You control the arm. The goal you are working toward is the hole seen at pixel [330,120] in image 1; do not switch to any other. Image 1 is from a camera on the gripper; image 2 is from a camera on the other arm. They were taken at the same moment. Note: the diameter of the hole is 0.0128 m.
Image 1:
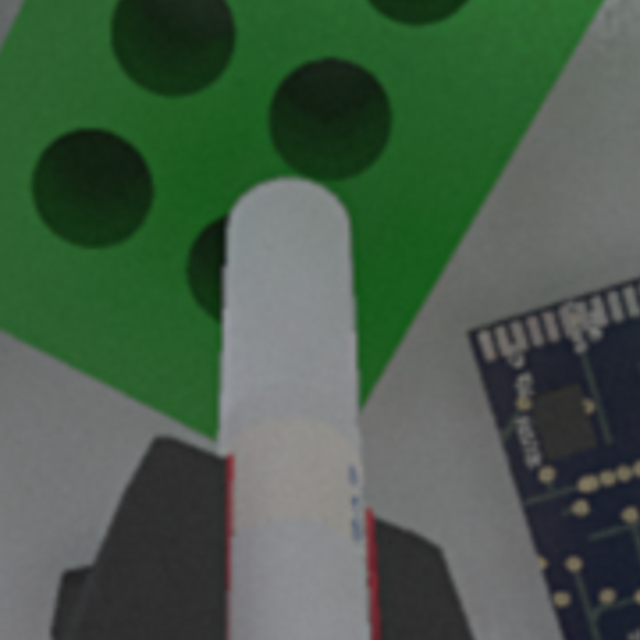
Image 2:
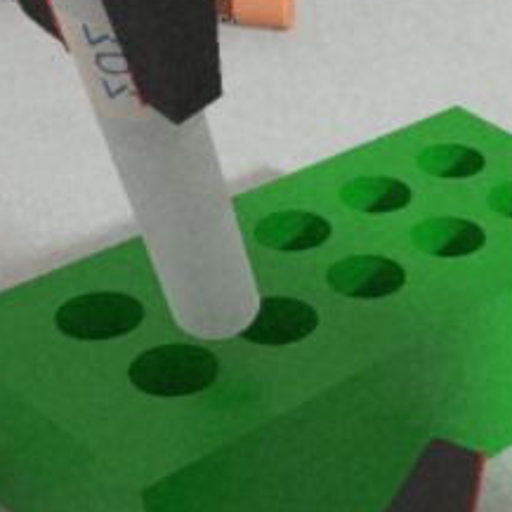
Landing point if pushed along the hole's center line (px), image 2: (223, 350)

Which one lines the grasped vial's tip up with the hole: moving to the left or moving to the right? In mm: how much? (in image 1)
4.0 mm right
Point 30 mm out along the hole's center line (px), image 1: (329, 188)

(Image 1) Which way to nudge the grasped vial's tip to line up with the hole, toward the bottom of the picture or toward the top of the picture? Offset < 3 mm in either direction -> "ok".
Up

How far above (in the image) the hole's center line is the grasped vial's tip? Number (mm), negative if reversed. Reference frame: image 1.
-9.4
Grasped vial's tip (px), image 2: (217, 309)
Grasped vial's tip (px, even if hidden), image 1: (288, 228)
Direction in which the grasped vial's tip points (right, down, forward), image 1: [0.00, -0.61, 0.79]

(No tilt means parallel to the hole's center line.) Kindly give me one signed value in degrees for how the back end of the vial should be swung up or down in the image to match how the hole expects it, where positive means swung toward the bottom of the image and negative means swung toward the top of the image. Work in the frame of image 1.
-16°

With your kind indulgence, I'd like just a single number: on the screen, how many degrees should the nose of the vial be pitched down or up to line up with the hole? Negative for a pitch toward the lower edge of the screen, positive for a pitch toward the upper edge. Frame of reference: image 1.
-16°
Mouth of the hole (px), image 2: (275, 320)
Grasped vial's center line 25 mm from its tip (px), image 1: (289, 368)

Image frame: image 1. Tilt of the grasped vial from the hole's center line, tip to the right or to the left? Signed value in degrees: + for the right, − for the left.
-1

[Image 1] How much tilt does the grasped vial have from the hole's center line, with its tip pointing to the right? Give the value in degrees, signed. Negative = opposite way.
-1
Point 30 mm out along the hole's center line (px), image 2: (254, 139)
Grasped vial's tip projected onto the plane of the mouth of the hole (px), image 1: (290, 210)
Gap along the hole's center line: 7.2 mm
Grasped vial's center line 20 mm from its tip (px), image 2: (184, 210)
